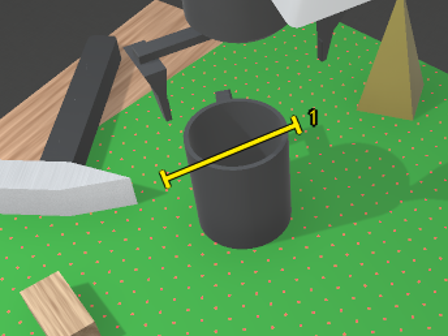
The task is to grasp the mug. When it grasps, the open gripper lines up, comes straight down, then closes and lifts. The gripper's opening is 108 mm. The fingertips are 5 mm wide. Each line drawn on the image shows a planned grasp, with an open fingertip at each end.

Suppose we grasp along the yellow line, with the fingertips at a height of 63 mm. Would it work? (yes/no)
yes
